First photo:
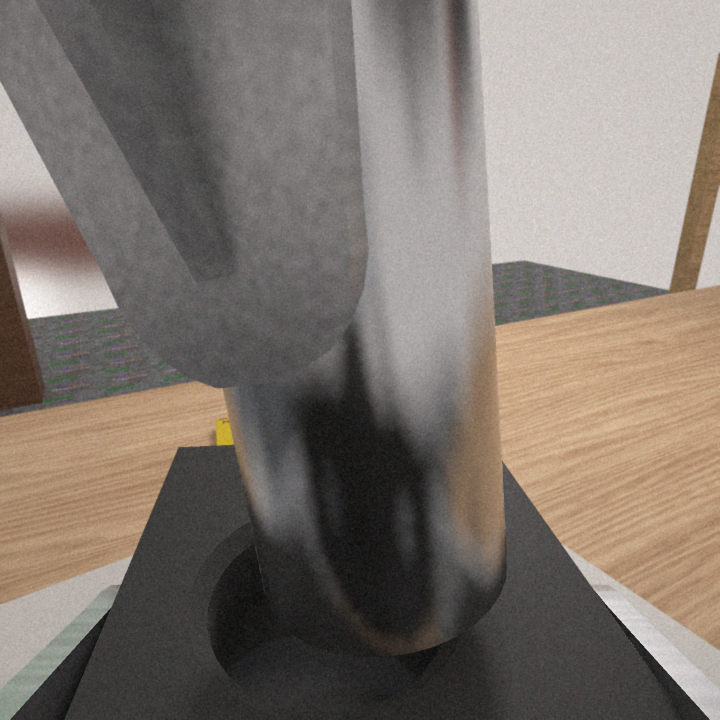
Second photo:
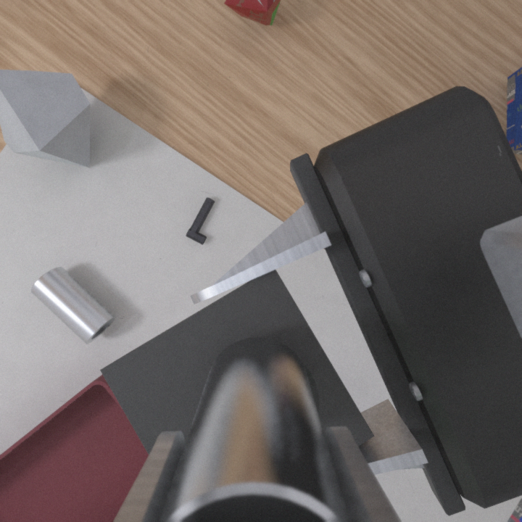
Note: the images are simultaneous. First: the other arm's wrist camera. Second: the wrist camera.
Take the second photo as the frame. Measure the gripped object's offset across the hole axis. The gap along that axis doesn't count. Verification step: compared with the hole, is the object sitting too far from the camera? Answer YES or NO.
NO
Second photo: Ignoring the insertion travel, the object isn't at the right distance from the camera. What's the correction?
Move it farther from the camera.
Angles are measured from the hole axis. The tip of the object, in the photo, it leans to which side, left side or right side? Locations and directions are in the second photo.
right
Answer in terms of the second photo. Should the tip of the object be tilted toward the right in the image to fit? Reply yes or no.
no
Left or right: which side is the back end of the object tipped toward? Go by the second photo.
Left
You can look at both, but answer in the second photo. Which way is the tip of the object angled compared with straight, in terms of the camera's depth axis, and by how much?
Toward the camera, 9°
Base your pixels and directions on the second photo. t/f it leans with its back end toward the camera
false
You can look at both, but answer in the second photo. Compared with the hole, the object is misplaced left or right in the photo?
Left
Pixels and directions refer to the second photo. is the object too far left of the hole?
yes
